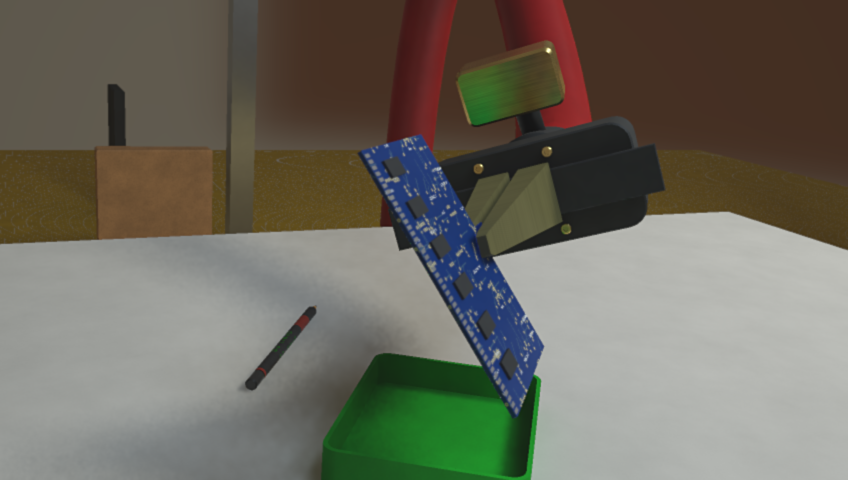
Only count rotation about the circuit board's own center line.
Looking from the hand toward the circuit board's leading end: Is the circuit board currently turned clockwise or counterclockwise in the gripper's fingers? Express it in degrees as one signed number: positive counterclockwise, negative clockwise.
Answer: -16

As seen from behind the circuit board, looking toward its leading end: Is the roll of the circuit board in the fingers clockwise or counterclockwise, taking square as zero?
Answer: clockwise

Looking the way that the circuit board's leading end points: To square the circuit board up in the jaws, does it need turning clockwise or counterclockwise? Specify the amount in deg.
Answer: 16 deg counterclockwise
